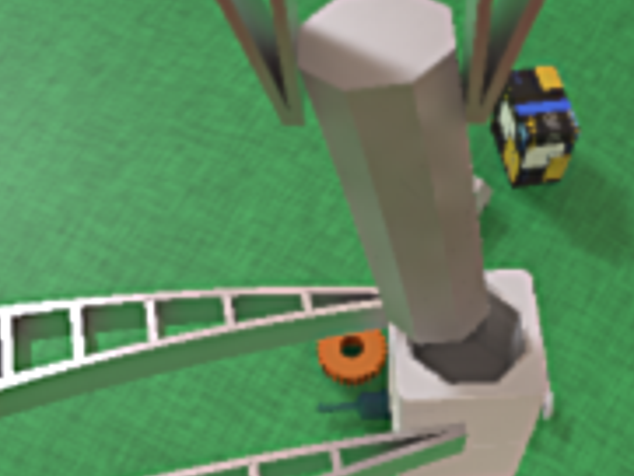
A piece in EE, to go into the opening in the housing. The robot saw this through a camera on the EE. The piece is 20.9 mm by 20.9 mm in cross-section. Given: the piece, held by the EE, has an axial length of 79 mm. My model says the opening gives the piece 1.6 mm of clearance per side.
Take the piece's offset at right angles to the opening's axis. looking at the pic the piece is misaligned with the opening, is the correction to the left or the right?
to the right
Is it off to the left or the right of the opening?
left
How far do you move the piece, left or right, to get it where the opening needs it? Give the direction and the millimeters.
7 mm right
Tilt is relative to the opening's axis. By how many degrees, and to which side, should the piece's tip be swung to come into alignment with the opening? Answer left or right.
8 degrees, left
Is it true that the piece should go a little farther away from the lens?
No
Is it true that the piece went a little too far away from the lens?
Yes
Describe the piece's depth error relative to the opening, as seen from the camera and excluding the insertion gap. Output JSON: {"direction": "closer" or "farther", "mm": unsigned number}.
{"direction": "farther", "mm": 5}
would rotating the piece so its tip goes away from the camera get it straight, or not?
no
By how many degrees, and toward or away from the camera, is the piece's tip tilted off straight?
2 degrees, away from the camera.
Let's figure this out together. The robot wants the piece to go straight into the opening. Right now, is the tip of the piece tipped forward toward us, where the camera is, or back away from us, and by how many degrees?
Back away from us, 2 degrees.
